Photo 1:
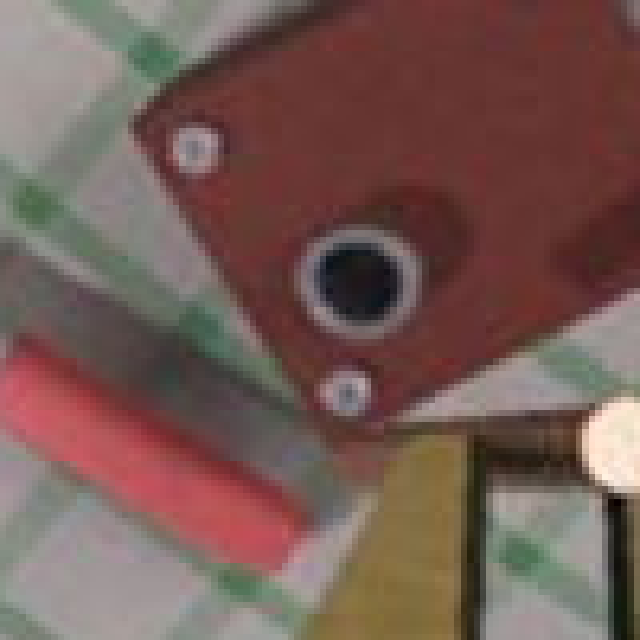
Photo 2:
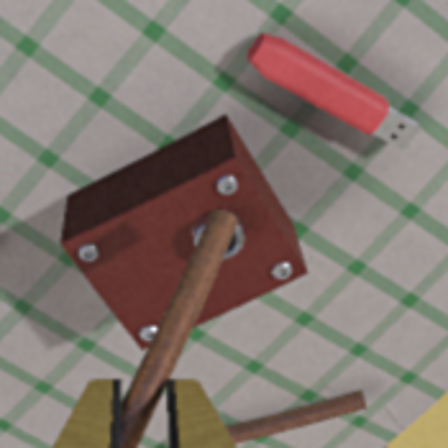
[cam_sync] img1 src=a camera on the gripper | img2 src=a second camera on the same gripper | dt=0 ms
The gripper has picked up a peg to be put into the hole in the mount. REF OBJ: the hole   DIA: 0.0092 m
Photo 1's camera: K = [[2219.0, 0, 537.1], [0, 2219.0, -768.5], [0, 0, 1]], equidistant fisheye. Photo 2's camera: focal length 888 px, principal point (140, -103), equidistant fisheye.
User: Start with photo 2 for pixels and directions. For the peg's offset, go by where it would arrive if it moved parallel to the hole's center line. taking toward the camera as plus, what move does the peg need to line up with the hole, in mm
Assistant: -14.7 mm
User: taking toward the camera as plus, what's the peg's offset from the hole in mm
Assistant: +14.7 mm
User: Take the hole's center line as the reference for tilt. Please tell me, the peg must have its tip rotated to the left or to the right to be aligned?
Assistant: To the left.
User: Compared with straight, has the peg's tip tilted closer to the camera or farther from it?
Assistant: Closer to the camera.
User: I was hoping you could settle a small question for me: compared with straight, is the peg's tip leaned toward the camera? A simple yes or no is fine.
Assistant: Yes
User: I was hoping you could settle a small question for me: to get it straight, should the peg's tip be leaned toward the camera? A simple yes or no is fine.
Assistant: No
